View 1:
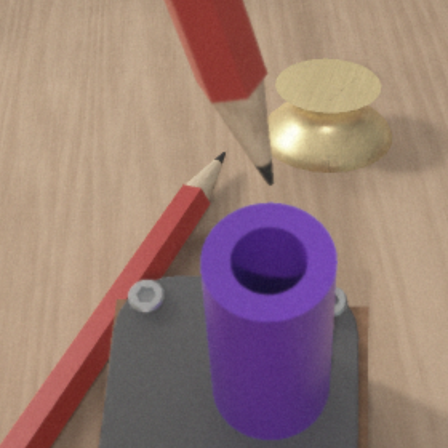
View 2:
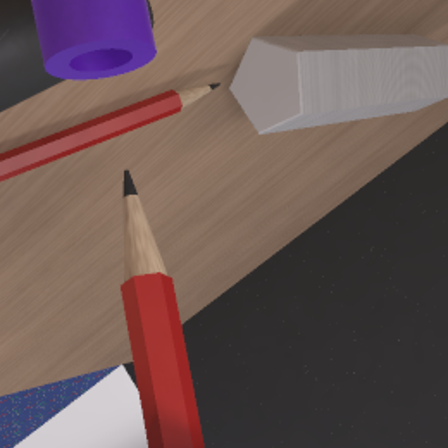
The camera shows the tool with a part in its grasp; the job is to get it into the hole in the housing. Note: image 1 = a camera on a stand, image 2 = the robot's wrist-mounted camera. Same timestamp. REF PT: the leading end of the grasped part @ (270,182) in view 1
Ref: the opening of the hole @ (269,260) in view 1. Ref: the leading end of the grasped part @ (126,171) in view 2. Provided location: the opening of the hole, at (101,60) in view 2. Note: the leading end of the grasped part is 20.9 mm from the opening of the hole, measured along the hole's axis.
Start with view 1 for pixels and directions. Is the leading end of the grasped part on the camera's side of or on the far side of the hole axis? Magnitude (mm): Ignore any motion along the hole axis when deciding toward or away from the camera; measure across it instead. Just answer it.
Far side, 0.4 mm
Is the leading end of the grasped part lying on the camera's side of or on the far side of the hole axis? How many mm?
Far side, 0.4 mm
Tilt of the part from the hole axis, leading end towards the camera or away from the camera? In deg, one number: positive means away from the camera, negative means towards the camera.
-6
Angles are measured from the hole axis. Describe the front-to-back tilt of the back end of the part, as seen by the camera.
Leaning away from the camera
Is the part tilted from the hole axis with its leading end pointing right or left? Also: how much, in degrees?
Right, 12 deg
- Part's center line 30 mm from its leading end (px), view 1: (216,34)
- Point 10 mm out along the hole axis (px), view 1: (268,226)
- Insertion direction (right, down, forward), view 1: [-0.03, 0.60, 0.80]
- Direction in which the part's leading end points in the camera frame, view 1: [0.19, 0.66, 0.73]
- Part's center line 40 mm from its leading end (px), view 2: (163,377)
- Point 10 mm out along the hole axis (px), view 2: (111,113)
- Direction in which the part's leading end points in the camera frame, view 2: [-0.20, -0.95, 0.24]
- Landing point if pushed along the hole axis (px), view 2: (104,60)
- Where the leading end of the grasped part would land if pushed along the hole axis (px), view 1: (271,258)
